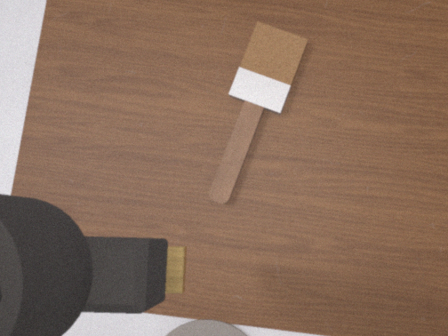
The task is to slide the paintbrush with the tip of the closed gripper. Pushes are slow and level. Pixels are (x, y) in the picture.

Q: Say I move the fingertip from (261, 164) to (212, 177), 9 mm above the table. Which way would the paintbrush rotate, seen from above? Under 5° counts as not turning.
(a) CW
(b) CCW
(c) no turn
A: a
